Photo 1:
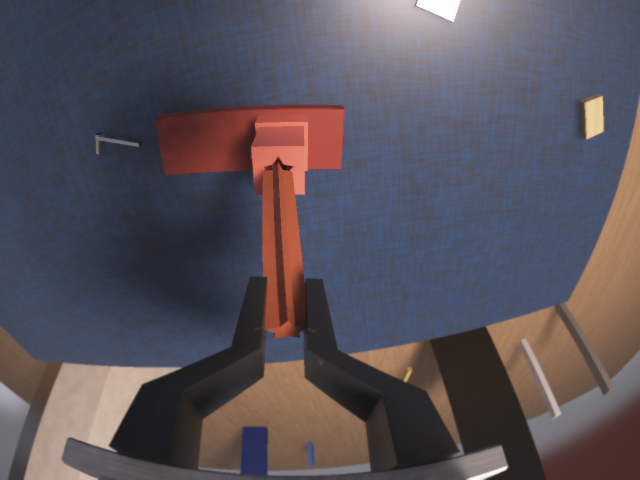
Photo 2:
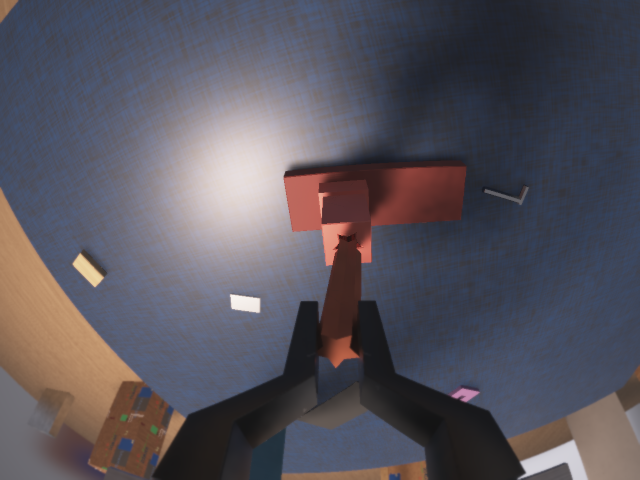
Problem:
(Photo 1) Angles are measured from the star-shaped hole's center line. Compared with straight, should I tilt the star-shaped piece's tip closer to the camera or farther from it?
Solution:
Farther from the camera.

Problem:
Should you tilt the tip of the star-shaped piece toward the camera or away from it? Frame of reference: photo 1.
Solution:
away

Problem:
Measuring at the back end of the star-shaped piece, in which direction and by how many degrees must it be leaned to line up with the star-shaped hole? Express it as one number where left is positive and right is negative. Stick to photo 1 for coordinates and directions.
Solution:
+6°

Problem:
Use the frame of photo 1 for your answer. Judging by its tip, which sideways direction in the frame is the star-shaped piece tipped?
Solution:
Left

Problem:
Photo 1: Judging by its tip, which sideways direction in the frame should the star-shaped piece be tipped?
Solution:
Right

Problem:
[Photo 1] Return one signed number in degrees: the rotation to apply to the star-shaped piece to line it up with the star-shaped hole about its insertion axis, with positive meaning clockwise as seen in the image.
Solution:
-4

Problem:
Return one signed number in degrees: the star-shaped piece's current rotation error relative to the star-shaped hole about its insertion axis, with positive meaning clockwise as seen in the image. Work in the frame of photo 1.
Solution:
4

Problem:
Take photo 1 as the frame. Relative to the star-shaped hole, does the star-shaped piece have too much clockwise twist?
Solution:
Yes.
